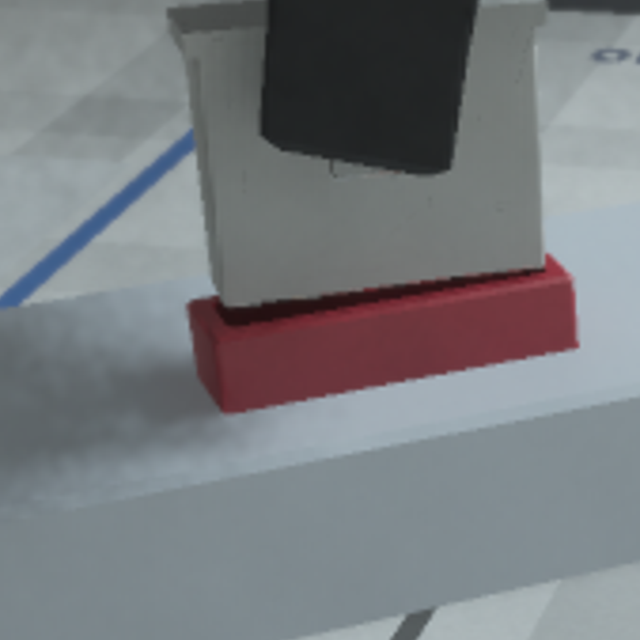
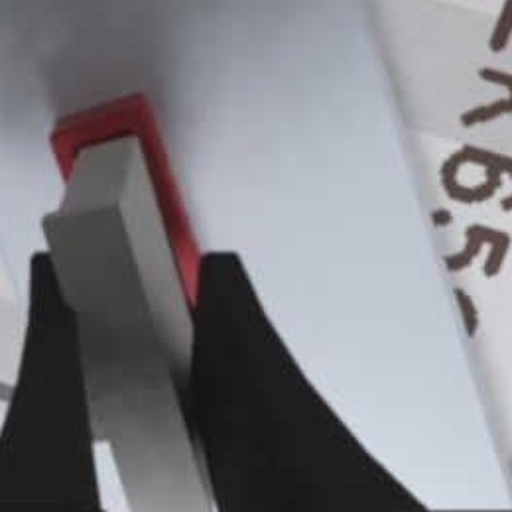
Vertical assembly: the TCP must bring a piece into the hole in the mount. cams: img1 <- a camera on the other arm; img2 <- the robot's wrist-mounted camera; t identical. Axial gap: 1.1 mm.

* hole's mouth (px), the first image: [382, 287]
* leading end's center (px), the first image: [381, 275]
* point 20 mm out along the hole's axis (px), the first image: [353, 49]
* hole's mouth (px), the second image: [148, 274]
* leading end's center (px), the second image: [147, 278]
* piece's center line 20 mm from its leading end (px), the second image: [134, 372]
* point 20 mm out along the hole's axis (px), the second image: [146, 357]
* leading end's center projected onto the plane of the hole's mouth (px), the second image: [147, 275]
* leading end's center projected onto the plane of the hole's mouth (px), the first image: [382, 287]

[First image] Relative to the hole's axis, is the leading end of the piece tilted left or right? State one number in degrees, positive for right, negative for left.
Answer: -1.9

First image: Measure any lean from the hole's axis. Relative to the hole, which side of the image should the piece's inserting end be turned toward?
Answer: Right

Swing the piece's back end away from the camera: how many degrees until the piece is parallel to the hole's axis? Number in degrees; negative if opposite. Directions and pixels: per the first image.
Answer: 2.6

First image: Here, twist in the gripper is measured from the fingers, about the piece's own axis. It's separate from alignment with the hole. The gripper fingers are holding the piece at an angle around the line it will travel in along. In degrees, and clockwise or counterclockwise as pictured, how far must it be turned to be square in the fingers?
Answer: 17.4 degrees, clockwise

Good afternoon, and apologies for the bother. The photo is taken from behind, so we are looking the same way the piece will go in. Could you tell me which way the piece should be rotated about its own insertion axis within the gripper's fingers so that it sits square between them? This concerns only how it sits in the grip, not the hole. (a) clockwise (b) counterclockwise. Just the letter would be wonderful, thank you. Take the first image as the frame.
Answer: a

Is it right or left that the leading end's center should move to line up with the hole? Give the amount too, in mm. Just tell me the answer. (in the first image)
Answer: 0 mm

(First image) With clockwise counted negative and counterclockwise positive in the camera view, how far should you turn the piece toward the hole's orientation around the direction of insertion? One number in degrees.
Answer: +2.9°
